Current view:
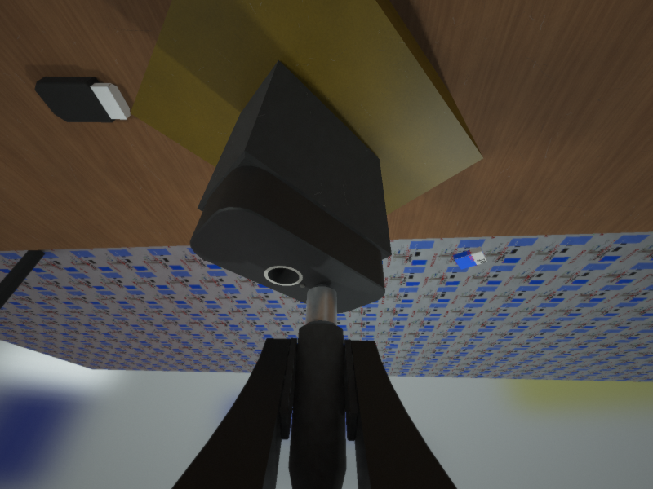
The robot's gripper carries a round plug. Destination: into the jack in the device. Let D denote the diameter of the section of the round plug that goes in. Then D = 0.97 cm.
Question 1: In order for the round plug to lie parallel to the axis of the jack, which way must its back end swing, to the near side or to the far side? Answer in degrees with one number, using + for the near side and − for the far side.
0
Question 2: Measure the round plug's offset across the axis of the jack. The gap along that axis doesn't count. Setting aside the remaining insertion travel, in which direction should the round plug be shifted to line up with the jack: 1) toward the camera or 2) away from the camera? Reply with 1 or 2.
1
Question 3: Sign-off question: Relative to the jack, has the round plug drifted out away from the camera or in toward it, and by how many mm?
Out away from the camera, 3.7 mm
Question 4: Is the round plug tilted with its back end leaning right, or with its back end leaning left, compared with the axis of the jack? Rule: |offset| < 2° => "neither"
neither
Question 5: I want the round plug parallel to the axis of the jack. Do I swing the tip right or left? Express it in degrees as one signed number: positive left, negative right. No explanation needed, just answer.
-1
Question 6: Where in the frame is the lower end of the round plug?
[322, 289]
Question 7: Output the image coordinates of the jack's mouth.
[283, 276]
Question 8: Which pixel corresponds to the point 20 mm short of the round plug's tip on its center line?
[320, 351]
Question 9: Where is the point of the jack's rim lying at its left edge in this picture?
[267, 274]
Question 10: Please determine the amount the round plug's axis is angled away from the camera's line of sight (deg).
62°
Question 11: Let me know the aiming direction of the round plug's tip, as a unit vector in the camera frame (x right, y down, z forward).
[0.02, -0.80, 0.60]
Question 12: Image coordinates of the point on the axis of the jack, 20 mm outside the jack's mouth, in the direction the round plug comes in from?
[273, 338]
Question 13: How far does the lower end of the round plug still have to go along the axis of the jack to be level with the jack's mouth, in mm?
1.5 mm
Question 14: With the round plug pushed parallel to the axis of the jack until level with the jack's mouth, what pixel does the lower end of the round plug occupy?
[322, 285]
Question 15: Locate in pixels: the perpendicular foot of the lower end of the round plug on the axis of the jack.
[282, 280]
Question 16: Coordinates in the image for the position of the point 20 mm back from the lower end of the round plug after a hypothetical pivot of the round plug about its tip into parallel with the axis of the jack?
[318, 351]
